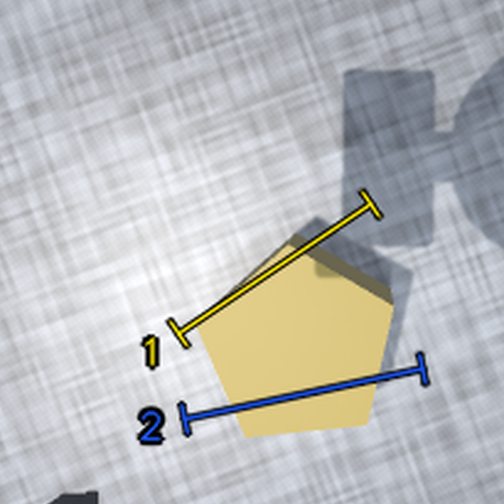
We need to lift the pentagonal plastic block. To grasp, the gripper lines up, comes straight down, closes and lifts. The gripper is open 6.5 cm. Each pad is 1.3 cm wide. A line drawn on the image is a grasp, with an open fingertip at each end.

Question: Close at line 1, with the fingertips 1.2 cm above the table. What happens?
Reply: It's held firmly, and lifts cleanly.
